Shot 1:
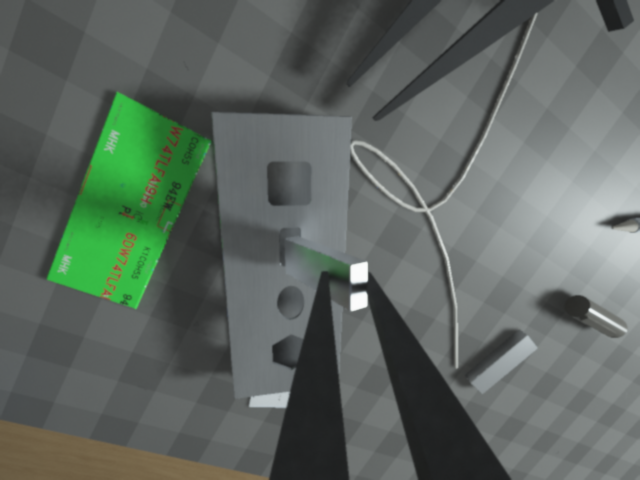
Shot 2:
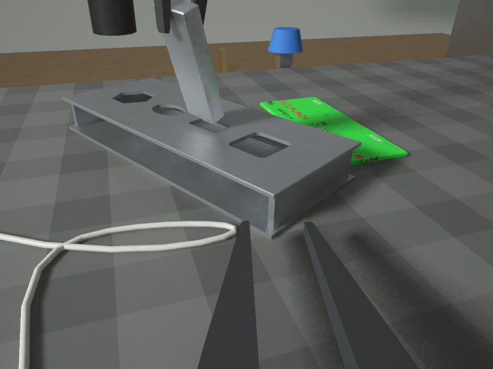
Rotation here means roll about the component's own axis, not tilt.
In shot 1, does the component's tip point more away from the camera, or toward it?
away
